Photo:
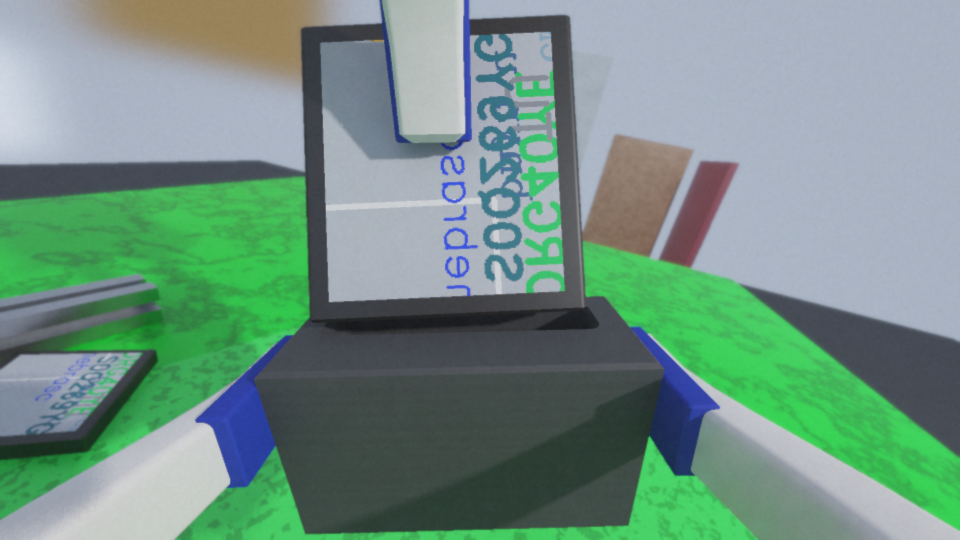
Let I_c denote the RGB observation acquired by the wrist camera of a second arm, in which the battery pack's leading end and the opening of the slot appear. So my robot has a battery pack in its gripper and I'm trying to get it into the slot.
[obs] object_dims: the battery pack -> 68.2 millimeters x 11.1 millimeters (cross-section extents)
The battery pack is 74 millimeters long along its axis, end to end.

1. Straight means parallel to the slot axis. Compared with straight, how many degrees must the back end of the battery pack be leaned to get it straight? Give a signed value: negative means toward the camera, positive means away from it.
-24°
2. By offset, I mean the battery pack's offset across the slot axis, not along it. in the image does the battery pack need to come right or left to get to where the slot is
right
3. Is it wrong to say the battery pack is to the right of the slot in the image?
Yes
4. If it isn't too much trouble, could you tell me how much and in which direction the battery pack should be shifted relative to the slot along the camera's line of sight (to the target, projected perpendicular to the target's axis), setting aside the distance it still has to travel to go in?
3.2 mm away from the camera
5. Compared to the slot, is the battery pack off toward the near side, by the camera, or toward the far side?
Toward the near side, 3.2 mm.
